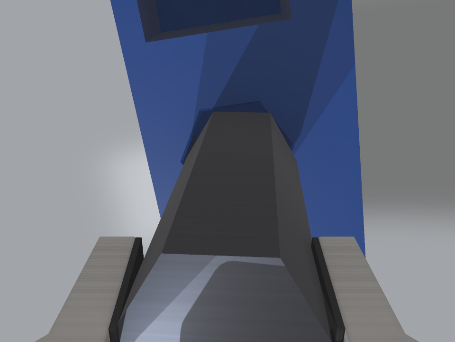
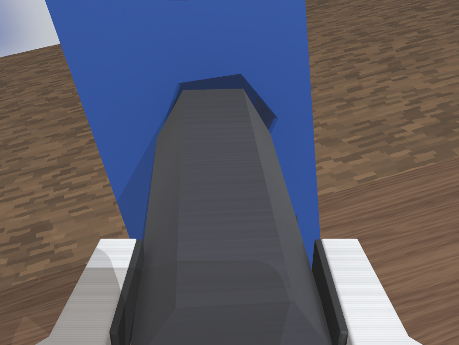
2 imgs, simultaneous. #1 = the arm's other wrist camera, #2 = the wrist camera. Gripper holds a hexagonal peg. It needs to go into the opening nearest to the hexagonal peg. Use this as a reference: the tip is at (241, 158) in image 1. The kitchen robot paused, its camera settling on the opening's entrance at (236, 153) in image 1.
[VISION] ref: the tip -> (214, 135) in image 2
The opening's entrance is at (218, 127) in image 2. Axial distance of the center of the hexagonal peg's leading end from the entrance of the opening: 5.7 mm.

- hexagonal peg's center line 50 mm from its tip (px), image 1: (233, 225)
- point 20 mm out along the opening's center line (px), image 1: (237, 173)
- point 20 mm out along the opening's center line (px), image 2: (218, 156)
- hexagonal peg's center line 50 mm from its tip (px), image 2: (222, 226)
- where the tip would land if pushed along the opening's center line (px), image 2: (214, 127)
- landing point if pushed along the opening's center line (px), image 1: (240, 153)

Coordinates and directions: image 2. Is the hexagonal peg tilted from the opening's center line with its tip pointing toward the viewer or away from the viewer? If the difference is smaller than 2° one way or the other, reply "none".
none

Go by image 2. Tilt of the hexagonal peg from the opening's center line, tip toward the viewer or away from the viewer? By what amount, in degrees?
away, 1°

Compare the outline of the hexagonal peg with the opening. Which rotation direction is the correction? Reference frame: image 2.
Counterclockwise

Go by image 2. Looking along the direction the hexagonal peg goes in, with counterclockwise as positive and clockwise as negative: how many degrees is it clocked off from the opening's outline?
-9°

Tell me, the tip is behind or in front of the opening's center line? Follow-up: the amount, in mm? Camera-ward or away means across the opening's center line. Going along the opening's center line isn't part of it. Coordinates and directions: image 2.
0 mm

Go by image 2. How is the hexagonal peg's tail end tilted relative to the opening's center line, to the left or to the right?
right

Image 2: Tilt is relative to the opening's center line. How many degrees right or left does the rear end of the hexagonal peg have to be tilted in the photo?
3° left.

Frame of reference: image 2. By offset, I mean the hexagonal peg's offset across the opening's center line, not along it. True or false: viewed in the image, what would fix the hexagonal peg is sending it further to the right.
True

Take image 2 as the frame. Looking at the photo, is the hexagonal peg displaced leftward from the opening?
Yes
